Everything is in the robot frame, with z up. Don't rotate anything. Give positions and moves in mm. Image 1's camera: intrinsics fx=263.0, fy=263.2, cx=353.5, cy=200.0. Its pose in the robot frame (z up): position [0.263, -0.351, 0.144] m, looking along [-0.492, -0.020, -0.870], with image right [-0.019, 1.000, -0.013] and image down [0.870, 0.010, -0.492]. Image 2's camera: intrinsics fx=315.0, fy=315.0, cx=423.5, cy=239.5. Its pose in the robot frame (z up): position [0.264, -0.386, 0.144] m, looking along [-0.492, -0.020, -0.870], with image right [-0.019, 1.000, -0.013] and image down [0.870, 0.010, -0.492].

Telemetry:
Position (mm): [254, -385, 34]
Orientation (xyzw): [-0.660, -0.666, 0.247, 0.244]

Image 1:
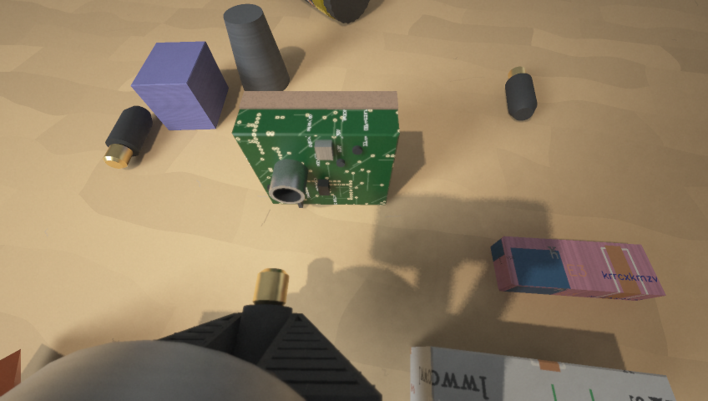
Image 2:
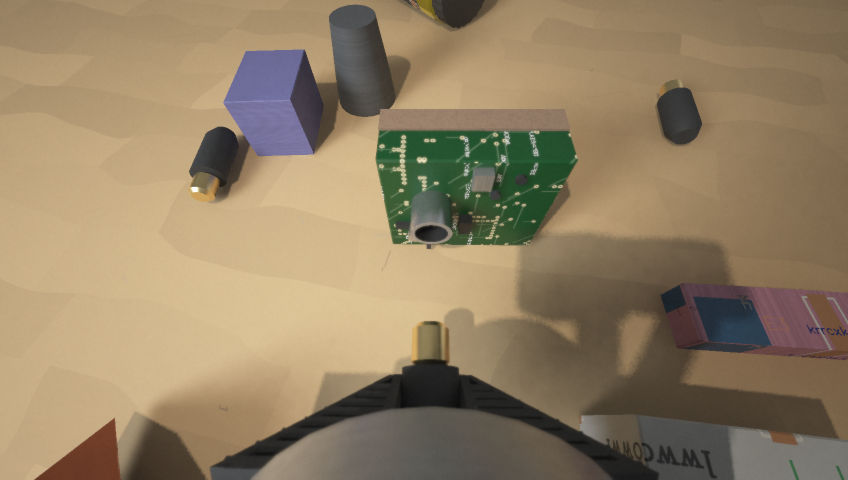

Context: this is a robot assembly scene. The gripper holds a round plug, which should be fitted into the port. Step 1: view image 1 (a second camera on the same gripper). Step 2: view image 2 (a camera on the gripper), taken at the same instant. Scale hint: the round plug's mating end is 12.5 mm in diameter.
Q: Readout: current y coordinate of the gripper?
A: -385 mm
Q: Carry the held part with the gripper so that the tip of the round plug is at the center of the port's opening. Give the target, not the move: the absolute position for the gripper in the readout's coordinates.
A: [218, -385, 34]
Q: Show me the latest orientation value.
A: [-0.660, -0.666, 0.247, 0.244]
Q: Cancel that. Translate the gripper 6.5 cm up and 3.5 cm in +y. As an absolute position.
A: [254, -350, 99]
